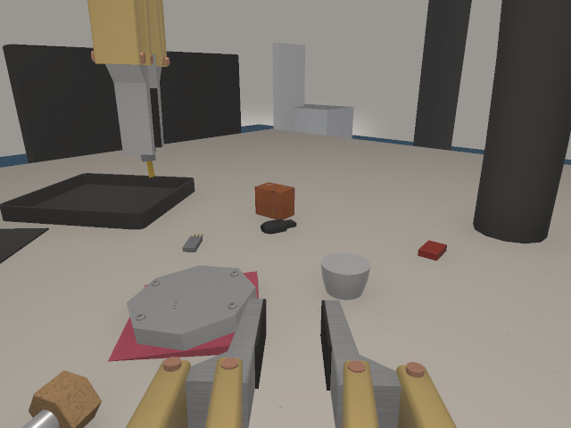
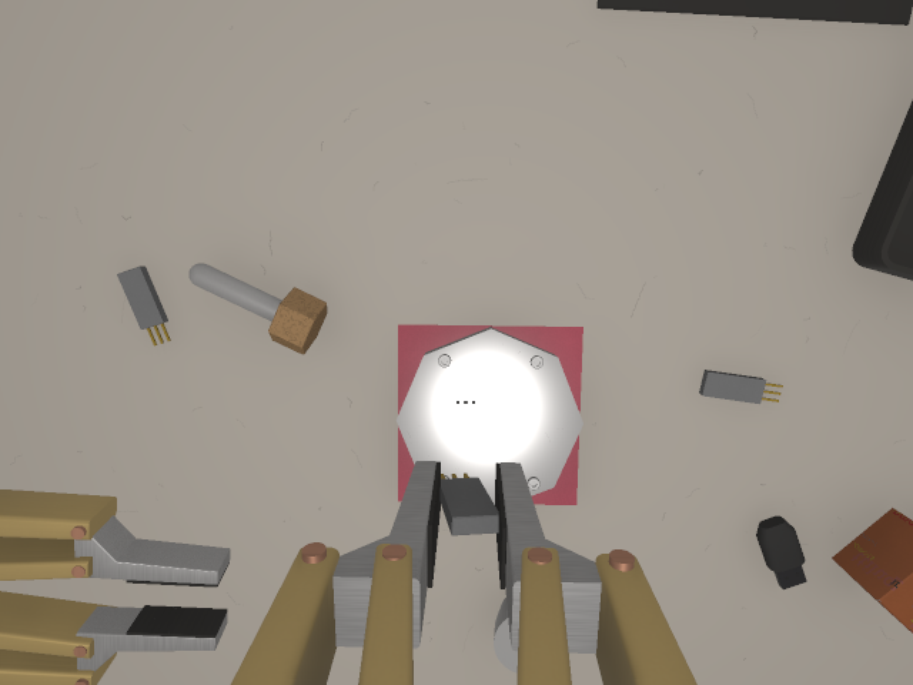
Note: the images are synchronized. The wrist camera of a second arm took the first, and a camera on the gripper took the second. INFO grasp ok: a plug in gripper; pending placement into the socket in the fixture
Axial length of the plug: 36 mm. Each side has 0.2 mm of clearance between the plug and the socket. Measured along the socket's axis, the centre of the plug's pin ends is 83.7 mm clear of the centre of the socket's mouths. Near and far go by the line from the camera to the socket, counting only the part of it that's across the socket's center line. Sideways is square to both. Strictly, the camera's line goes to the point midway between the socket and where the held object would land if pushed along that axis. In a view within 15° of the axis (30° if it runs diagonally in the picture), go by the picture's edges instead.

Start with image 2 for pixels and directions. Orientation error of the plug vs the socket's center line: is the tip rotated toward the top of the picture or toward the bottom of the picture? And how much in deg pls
Down, 1.0 degrees

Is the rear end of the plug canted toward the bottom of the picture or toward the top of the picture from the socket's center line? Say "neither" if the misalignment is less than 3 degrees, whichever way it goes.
neither

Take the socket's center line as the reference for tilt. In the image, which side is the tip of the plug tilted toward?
Left
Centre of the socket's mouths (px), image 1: (174, 305)
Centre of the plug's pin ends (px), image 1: (152, 177)
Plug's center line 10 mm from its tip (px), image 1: (148, 158)
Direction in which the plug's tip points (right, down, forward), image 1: [0.12, 0.98, 0.17]
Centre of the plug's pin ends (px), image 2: (453, 475)
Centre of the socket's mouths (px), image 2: (465, 402)
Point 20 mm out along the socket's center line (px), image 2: (465, 413)
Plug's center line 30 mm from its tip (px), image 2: (471, 515)
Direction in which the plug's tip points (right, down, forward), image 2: [-0.15, -0.09, 0.98]
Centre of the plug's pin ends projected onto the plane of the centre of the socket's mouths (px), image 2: (459, 409)
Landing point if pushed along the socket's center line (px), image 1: (179, 307)
